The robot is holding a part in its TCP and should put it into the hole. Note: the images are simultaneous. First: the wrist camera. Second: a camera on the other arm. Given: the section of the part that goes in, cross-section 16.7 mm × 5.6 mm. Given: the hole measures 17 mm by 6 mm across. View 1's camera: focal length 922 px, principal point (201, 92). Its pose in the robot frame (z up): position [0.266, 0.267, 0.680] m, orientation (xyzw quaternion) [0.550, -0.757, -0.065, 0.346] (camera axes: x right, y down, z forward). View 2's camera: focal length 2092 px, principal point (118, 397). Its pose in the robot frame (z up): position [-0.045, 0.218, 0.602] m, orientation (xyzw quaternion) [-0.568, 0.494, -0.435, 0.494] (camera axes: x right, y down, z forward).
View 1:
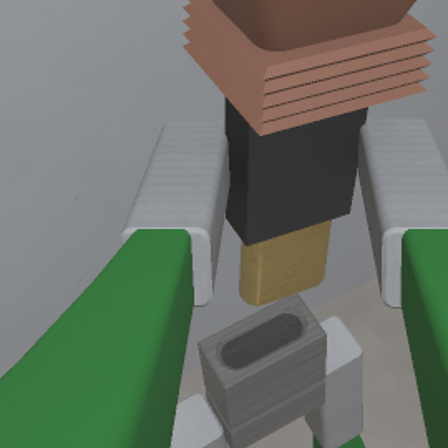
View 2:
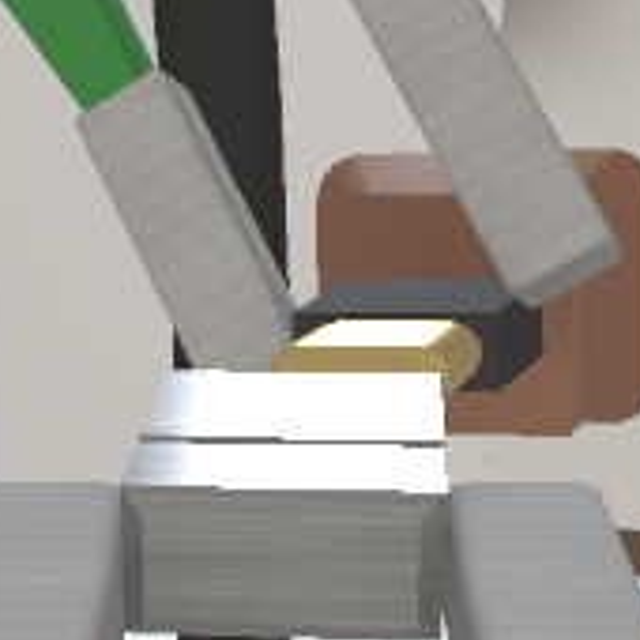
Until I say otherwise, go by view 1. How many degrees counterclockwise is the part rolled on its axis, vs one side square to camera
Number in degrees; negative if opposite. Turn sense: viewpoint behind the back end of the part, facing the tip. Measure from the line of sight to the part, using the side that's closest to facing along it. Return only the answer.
+33
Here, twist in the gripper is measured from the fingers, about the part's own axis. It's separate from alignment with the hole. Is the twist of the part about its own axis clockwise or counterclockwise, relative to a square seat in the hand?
counterclockwise
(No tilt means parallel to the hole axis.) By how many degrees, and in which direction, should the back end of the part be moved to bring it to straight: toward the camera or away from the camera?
12°, toward the camera
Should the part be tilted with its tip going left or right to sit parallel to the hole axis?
right
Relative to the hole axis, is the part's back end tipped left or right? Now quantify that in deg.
5 degrees right
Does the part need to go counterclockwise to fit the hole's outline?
Yes
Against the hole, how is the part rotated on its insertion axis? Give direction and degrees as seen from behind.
Clockwise 2°
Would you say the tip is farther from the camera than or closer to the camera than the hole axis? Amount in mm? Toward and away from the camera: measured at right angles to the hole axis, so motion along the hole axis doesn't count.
1 mm farther
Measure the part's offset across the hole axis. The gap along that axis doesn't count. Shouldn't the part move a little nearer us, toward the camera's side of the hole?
Yes
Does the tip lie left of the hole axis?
no
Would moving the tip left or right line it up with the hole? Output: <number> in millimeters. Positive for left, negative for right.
+4
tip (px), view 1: (282, 285)
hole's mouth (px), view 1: (262, 337)
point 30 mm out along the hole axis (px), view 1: (255, 244)
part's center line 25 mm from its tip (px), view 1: (291, 176)
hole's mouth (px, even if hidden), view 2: (301, 436)
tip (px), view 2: (359, 376)
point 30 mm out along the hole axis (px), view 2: (317, 339)
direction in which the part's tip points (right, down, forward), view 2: [-0.31, 0.15, -0.94]
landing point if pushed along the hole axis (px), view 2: (355, 428)
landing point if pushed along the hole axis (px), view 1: (283, 330)
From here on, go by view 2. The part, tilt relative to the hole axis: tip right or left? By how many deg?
11 degrees left
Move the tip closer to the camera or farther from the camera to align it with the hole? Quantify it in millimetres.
1 mm farther
